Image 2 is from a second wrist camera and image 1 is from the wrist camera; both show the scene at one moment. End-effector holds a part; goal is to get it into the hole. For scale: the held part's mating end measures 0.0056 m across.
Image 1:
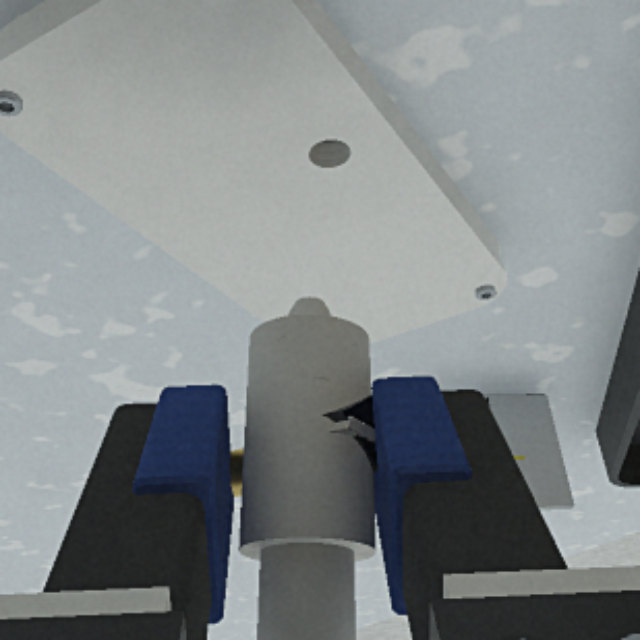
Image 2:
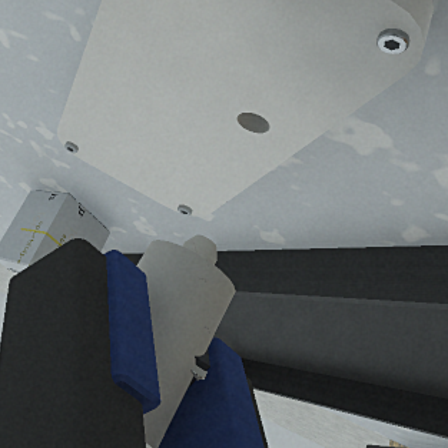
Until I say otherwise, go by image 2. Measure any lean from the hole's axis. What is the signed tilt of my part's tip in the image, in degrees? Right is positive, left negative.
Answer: 6°
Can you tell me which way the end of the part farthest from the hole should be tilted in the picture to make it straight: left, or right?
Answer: Right
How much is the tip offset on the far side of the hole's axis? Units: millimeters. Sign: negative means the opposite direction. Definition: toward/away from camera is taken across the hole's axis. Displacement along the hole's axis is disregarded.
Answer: -7.1
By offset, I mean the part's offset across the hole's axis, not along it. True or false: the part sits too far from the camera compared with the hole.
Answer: False
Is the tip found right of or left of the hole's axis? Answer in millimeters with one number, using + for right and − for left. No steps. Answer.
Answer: +0.2
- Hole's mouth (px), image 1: [329, 154]
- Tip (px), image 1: [309, 303]
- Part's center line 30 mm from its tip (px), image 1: [307, 557]
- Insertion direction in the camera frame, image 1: [-0.06, -0.81, 0.58]
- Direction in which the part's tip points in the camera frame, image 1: [0.01, -0.85, 0.53]
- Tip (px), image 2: [205, 241]
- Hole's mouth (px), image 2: [253, 122]
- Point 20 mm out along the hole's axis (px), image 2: [217, 211]
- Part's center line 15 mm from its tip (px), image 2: [160, 325]
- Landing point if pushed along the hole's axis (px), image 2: [262, 103]
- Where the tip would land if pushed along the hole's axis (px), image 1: [296, 132]
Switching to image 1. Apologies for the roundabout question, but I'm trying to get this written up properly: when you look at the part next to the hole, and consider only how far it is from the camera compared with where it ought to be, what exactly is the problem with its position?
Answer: It's too close to the camera
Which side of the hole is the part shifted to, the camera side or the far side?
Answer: The camera side, 5.4 mm.
